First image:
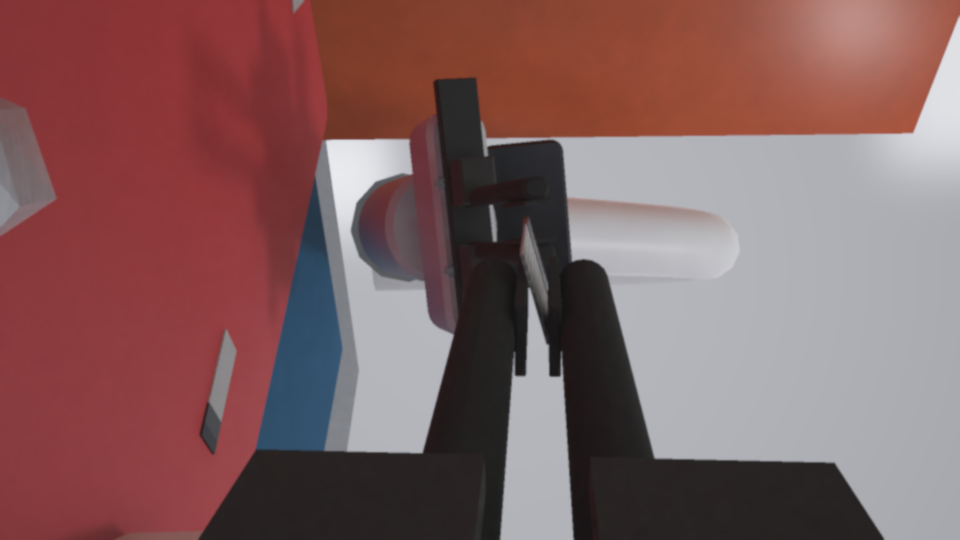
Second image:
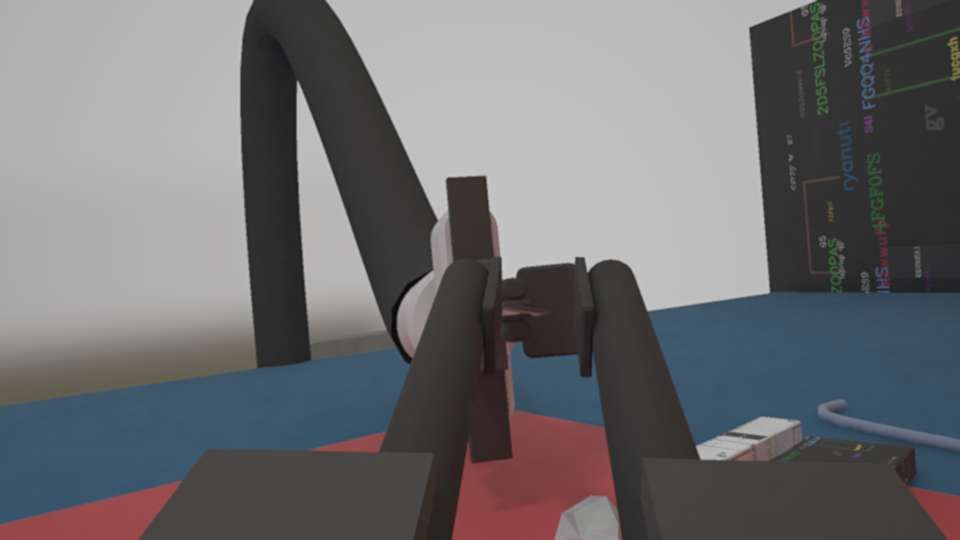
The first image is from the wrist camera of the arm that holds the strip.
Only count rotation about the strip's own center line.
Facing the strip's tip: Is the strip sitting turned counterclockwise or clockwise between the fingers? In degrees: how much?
clockwise, 16°
